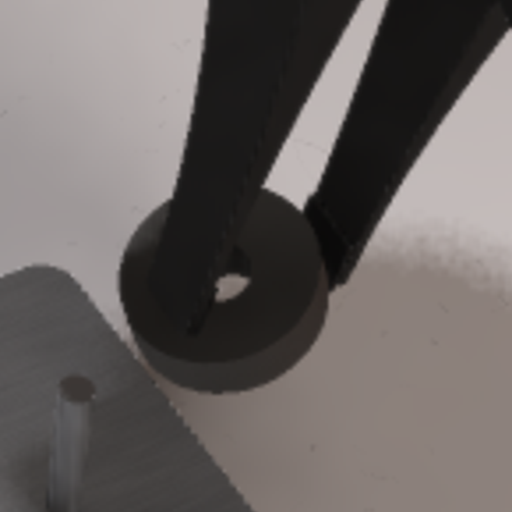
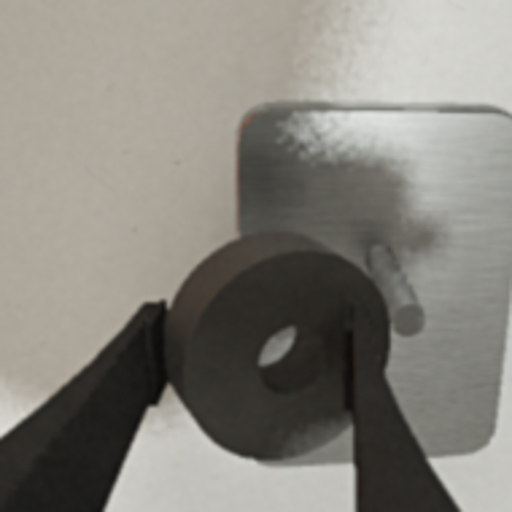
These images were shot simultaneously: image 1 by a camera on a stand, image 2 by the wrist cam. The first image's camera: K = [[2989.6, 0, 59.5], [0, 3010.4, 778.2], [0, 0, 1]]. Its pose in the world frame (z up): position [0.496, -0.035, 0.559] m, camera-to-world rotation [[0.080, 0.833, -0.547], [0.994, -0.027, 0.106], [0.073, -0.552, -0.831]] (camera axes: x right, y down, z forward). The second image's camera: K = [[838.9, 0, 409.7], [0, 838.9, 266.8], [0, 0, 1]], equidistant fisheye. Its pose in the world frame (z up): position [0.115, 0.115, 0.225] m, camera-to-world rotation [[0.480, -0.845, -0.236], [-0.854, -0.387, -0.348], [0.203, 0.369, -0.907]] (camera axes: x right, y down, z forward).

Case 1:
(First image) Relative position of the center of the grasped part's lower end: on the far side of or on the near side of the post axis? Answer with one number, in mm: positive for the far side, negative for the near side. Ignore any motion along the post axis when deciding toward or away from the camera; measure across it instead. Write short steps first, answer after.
The first image: leading end at [229, 304], post at [76, 389]
The second image: leading end at [264, 334], post at [408, 320]
Let g be the gap along the axis, d the offset away from the first image's camera, and s the offset to the right in the first image
s ≈ 31.0 mm
In the first image it looks 22.5 mm out along the axis: 0.66 g + 0.75 d - 0.03 s = 22.5
In the second image it looks -28.4 mm across the axis (right is positive): -0.9 d - 0.44 s = -28.4
Solving: g = 16.9 mm, d = 16.4 mm
Answer: 16.4
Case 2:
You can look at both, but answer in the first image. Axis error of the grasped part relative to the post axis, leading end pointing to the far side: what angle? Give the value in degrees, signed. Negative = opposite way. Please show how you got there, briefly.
Leading end at [229, 304]
10 mm back along its center line: [221, 281]
If it were straight, that would be at [234, 273]
The difference has a component of 8.2 px to the near side
At about 3.37 px/mm, that's 8.2 / 3.37 = 2.4 mm
Its tail end leans asin(2.4 / 10) = 14° that way, so its leading end points to the far side
Answer: 14
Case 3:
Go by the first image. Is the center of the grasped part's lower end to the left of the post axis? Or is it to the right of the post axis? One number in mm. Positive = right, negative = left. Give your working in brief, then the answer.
Leading end at [229, 304], post at [76, 389]
Gap along the axis ≈ 16.7 mm
Pushed straight on, it lands at [220, 354]
Its miss has a component of 137.3 px right
Scale that way ≈ 4.43 px/mm
Offset = 137.3 / 4.43 = 31.0 mm
Answer: 31.0
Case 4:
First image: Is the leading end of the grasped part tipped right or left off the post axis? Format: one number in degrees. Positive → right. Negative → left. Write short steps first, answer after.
Leading end at [229, 304]
10 mm back along its center line: [221, 281]
If it were straight, that would be at [234, 273]
The difference has a component of 11.6 px left
At about 4.56 px/mm, that's 11.6 / 4.56 = 2.5 mm
Its tail end leans asin(2.5 / 10) = 14° that way, so its leading end points right
Answer: 14
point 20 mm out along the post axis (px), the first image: [83, 328]
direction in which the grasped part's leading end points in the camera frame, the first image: [0.21, 0.36, 0.91]
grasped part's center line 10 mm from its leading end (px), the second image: [284, 352]
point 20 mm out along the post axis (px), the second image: [427, 360]
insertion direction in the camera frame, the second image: [-0.20, -0.37, 0.91]
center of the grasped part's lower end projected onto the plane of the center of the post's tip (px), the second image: [261, 301]
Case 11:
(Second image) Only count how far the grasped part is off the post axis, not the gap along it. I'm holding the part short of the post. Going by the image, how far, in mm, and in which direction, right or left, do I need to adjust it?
31.4 mm, right
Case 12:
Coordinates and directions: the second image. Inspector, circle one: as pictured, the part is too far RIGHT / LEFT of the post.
Left
